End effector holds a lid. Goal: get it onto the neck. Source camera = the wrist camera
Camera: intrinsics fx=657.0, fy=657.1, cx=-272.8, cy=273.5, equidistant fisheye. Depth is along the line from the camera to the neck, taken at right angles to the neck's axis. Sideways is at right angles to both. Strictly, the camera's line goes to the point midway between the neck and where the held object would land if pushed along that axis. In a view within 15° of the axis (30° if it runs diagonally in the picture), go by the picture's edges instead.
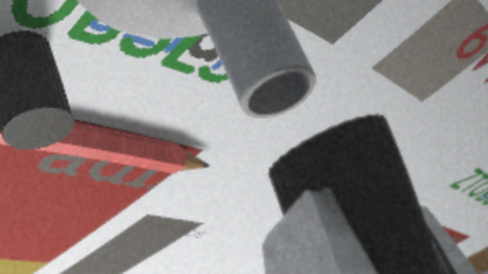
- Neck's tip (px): (279, 94)
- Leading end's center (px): (327, 147)
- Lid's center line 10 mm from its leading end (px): (355, 223)
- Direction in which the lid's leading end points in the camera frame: [-0.15, -0.95, 0.29]
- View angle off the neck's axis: 63°
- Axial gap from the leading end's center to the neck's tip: 11 mm
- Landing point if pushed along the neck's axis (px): (297, 76)
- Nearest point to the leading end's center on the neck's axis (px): (307, 163)
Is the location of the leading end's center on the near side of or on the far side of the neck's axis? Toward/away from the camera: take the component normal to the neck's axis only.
Near side
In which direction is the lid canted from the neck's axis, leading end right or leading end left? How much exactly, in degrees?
Left, 1°
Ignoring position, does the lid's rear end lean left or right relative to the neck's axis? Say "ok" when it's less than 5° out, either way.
ok
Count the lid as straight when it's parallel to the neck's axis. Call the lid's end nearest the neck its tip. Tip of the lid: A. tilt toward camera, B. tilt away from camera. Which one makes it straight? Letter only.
B
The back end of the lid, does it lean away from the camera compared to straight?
Yes
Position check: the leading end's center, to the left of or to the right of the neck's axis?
Right
